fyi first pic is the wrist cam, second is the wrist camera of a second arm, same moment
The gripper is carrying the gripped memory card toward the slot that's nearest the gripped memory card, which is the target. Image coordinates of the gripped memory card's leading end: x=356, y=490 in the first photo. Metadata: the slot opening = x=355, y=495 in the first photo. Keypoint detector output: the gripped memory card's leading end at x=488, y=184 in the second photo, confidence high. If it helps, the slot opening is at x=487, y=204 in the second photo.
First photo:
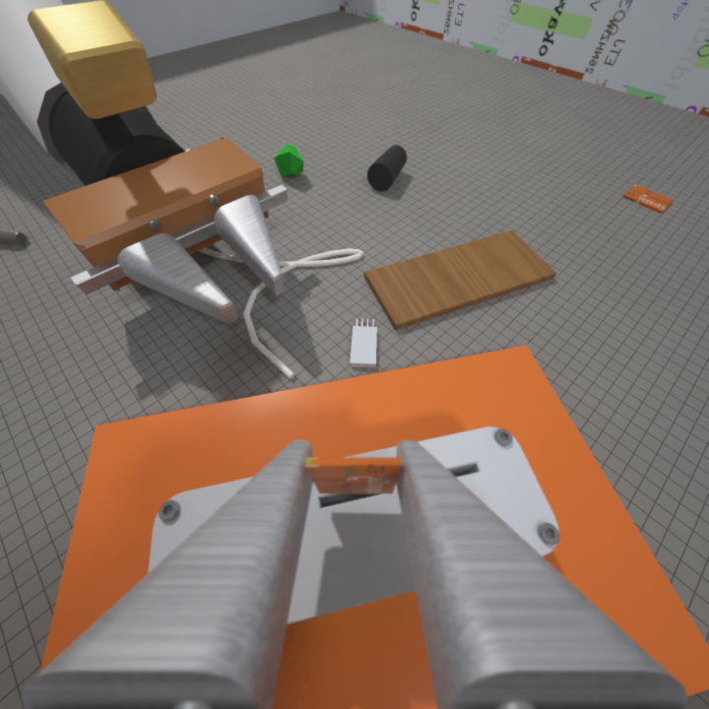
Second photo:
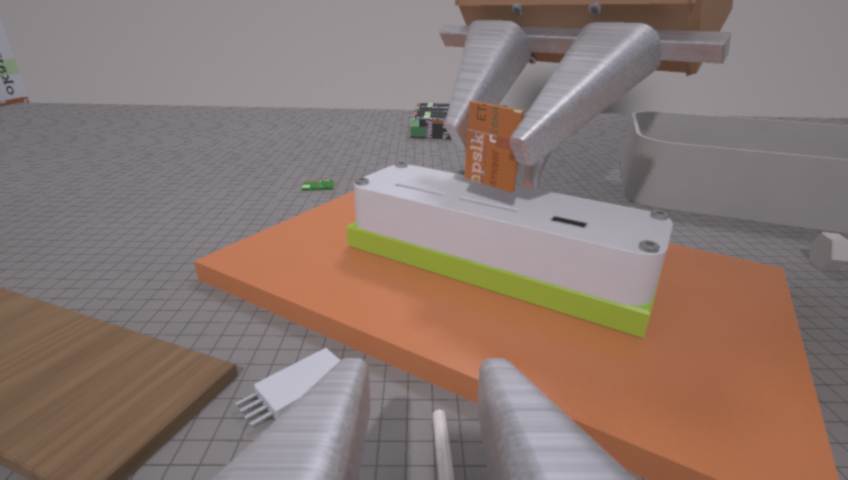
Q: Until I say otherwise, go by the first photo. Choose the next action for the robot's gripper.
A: Roll the gripped memory card 12 degrees counterclockwise, as seen from its back end. Then push it straight in.
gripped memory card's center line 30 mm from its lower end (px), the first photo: x=353, y=463
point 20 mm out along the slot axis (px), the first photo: x=355, y=483
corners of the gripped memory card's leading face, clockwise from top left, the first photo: x=320, y=487, x=392, y=487, x=392, y=493, x=319, y=494
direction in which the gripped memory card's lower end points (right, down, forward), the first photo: [0.03, 0.57, 0.82]
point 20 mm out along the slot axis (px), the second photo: x=491, y=157
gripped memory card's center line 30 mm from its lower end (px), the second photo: x=495, y=111
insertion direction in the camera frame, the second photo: [-0.02, 0.90, 0.44]
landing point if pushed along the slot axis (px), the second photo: x=487, y=203
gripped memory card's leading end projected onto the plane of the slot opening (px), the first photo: x=356, y=495

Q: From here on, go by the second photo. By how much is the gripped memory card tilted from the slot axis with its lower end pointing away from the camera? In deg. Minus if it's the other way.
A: 2
